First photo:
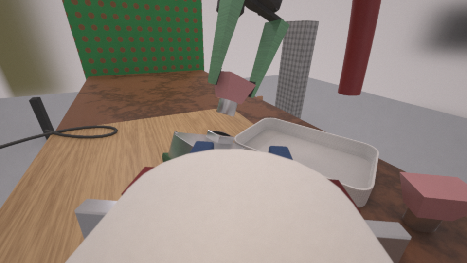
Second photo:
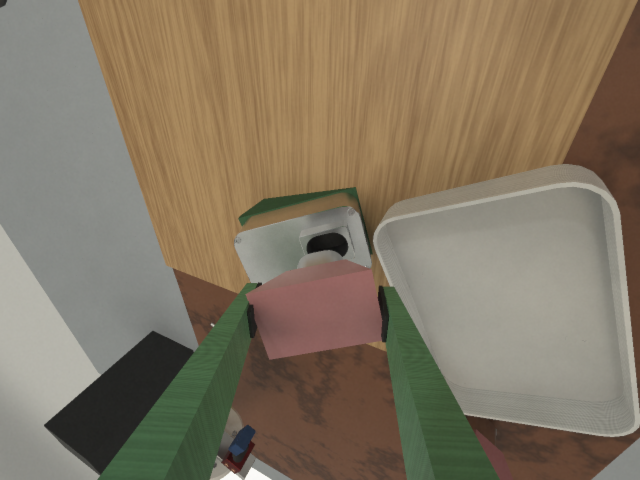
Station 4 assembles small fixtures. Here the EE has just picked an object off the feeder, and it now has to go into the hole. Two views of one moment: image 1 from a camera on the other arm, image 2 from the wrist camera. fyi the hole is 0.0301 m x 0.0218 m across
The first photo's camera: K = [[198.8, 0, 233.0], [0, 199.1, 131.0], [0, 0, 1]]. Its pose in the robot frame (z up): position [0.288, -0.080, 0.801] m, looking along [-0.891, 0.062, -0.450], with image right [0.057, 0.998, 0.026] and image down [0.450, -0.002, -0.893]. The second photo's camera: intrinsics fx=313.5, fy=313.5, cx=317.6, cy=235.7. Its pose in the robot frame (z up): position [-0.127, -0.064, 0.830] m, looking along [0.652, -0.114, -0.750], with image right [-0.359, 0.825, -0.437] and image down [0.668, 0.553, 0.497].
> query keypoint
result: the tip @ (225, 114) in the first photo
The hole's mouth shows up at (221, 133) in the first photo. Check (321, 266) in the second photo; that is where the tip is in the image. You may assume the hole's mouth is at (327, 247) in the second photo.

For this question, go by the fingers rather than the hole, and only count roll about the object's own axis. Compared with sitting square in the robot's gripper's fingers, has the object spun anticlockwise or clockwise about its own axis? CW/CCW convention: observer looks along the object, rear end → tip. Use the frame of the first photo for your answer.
Anticlockwise
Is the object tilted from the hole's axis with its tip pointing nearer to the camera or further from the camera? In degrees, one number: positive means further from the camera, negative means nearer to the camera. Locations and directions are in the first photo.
-6
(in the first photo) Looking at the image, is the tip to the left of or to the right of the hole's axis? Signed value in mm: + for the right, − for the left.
-3.6
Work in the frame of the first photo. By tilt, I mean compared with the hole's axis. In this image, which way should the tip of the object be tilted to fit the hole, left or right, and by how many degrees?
Left, 3 degrees
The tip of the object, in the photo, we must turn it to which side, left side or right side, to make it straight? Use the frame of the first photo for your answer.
left
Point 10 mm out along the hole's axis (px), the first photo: (223, 127)
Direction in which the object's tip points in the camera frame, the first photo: [-0.26, 0.96, 0.06]
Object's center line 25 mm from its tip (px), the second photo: (319, 286)
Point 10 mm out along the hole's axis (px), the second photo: (326, 254)
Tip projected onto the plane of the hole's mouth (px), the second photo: (323, 244)
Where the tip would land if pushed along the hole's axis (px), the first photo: (219, 132)
